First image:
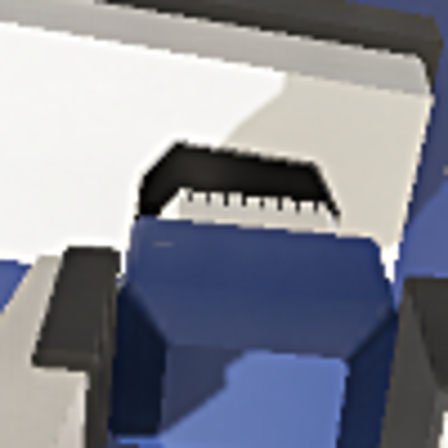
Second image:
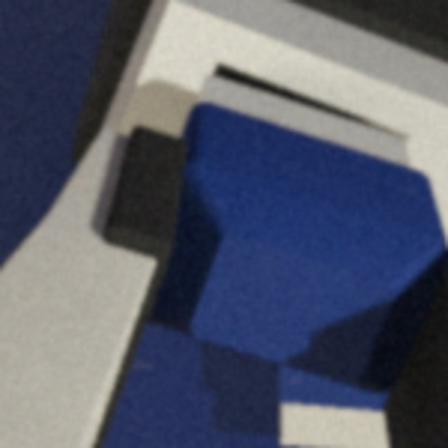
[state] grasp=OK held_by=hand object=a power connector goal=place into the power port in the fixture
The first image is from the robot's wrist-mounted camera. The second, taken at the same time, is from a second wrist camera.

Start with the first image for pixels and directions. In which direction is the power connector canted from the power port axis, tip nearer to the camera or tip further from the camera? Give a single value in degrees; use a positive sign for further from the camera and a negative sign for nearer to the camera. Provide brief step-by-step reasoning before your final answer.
If it were straight, the power connector would be seen about 20° from end-on
It's seen about 21° from end-on
Its tail end leans 21 - 20 = 1° further from the camera, so its tip points nearer to the camera
Answer: -1

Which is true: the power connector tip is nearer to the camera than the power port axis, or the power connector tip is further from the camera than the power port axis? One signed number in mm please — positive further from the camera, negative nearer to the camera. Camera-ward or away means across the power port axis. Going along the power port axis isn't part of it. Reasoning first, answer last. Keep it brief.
The first image: tip at [246, 248], power port at [236, 206]
The second image: tip at [286, 156], power port at [291, 150]
Let g be the gap along the axis, d the offset away from the first image's camera, and s the offset to the right in the first image
s ≈ 2.0 mm
In the first image it looks 4.5 mm out along the axis: 0.32 g + 0.95 d - 0.02 s = 4.5
In the second image it looks 0.5 mm out along the axis: 0.37 g - 0.78 d - 0.5 s = 0.5
Solving: g = 8.3 mm, d = 2.0 mm
Answer: 2.0

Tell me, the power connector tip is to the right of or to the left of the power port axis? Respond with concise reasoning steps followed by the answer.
Tip at [246, 248], power port at [236, 206]
Gap along the axis ≈ 8.4 mm
Pushed straight in, it lands at [250, 225]
Its miss has a component of 17.0 px to the right
Scale that way ≈ 8.36 px/mm
Offset = 17.0 / 8.36 = 2.0 mm
Answer: Right

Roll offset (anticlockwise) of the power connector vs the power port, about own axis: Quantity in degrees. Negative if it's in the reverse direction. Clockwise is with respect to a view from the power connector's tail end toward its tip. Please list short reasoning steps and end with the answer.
Across its tip, its midline runs from [146, 239] to [347, 258]
Matched to the power port, that would run from [146, 233] to [346, 264]
So it's rolled about 4° anticlockwise
Answer: 4
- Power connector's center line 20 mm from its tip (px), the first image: [249, 317]
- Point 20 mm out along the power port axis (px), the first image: [225, 265]
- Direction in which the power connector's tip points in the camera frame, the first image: [0.03, -0.39, 0.92]
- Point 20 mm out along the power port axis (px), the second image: [304, 219]
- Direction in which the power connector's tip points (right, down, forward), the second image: [0.03, -0.39, 0.92]
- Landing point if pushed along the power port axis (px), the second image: [281, 130]

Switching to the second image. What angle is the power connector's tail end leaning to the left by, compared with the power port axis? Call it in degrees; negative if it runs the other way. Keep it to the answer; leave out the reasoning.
3

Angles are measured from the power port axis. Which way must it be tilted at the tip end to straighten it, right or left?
left
